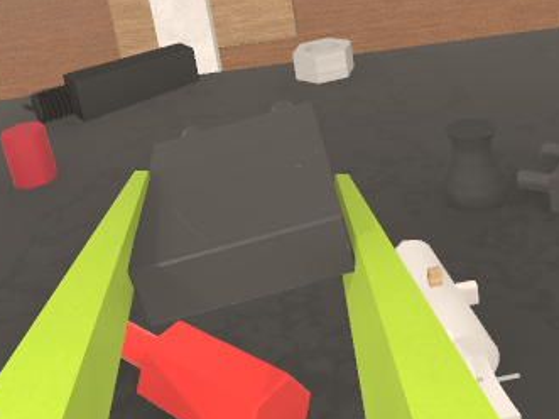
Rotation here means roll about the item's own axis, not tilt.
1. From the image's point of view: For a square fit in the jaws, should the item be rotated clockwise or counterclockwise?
clockwise
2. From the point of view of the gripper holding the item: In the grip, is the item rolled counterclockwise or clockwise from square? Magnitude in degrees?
counterclockwise, 17.6°
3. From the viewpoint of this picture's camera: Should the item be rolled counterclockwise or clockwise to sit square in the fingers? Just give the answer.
clockwise
